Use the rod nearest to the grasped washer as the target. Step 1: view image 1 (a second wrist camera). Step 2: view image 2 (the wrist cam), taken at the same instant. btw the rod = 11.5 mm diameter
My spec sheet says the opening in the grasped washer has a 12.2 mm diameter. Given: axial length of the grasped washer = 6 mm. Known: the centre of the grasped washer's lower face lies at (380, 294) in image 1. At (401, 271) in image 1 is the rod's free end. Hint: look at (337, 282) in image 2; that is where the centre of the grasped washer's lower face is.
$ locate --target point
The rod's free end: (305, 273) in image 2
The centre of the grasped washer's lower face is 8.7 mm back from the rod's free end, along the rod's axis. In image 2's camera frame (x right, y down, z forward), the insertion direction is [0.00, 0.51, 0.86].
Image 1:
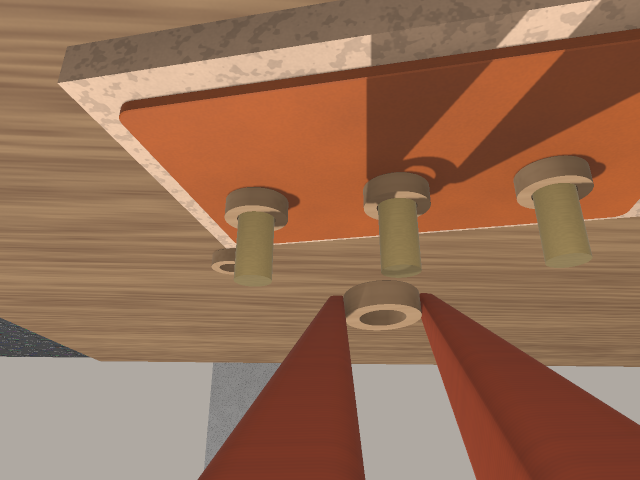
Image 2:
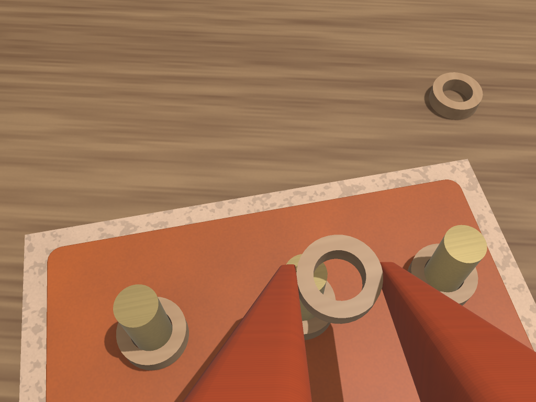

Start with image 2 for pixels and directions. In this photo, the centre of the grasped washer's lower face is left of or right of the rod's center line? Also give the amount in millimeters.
Right, 8.2 mm
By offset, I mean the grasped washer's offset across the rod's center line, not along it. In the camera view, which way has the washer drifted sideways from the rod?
To the right
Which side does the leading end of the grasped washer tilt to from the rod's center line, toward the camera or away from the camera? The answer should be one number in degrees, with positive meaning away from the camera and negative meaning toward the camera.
5.9
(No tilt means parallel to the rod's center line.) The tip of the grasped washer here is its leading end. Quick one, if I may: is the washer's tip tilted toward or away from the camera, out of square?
Away
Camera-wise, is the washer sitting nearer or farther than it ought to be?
nearer
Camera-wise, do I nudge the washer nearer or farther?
farther
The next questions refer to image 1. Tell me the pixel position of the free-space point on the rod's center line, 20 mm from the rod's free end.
(406, 341)
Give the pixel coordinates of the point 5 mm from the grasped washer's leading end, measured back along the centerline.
(382, 312)
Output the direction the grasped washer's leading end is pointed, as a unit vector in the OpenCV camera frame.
[-0.02, -0.88, 0.48]
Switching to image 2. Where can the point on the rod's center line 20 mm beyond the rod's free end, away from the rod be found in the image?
(310, 239)
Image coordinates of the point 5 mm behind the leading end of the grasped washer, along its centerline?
(339, 276)
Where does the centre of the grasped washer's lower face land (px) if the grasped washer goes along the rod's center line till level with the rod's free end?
(333, 295)
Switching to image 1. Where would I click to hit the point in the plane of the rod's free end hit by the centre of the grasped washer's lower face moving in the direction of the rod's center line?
(379, 264)
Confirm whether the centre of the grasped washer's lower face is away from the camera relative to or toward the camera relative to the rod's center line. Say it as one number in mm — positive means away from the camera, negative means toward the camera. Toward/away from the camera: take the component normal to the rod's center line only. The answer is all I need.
-7.0
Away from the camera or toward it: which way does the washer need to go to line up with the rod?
away
